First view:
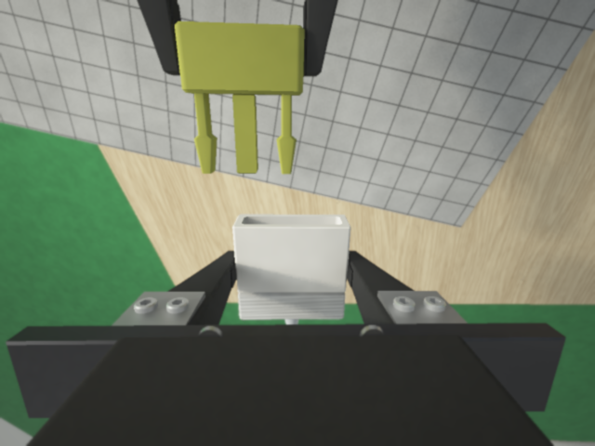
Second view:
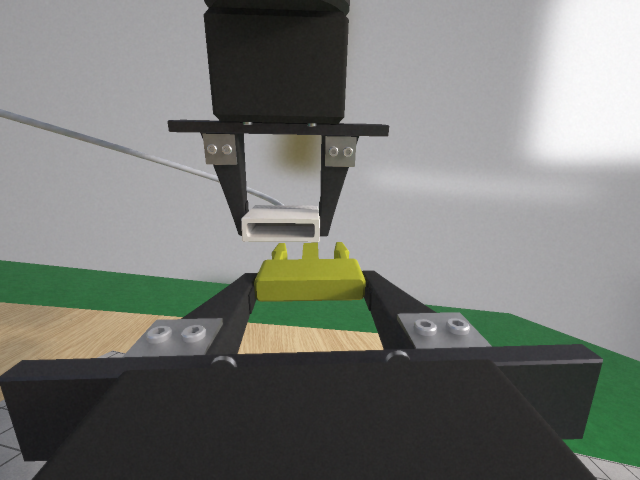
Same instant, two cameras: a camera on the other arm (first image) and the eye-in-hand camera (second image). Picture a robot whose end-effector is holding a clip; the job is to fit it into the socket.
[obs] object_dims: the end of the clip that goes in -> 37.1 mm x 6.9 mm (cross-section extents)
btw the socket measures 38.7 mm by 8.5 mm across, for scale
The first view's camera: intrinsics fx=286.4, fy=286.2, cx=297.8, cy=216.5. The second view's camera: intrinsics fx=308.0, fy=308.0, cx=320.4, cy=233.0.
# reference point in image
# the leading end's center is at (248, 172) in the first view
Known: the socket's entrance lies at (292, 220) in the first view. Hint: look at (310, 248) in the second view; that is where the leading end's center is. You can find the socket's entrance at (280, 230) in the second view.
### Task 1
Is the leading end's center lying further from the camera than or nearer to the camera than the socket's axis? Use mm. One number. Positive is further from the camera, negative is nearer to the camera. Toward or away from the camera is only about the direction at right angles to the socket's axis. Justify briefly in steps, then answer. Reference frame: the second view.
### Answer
The second view: leading end at (310, 248), socket at (280, 230)
The first view: leading end at (248, 172), socket at (292, 220)
Let g be the gap along the axis, d the offset away from the second view's camera, and s the offset to the right in the second view
s ≈ 17.6 mm
In the second view it looks 3.7 mm out along the axis: 0.27 g + 0.95 d - 0.18 s = 3.7
In the first view it looks 18.6 mm out along the axis: 0.93 g + 0.36 d + 0.06 s = 18.6
Solving: g = 18.1 mm, d = 2.1 mm
=> 2.1
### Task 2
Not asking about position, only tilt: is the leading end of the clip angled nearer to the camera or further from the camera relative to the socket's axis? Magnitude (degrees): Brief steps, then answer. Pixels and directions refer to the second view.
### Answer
Leading end at (310, 248)
30 mm back along its center line: (310, 271)
If it were straight, that would be at (310, 270)
The difference has a component of 0.7 px further from the camera
At about 2.21 px/mm, that's 0.7 / 2.21 = 0.3 mm
Its tail end leans asin(0.3 / 30) = 1° that way, so its leading end points nearer to the camera
=> nearer, 1°
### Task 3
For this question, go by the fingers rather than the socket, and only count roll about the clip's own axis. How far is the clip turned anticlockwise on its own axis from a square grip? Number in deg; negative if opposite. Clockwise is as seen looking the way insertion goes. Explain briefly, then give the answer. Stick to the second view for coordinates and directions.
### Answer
Across its leading end, its midline runs from (278, 249) to (342, 248)
Square in the fingers, that would run from (278, 249) to (342, 248)
So it's rolled about 0°
=> 0
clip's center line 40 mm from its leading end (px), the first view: (242, 54)
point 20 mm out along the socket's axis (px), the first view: (292, 169)
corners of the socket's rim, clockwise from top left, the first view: (244, 216), (339, 216), (342, 224), (240, 224)
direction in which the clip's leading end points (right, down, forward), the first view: [-0.02, 0.94, 0.35]
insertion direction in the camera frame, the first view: [-0.01, 0.93, 0.36]
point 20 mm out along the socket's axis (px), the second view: (277, 240)
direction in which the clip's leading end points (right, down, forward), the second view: [-0.03, -0.27, 0.96]
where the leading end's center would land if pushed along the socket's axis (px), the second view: (310, 239)
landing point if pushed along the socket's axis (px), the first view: (250, 215)
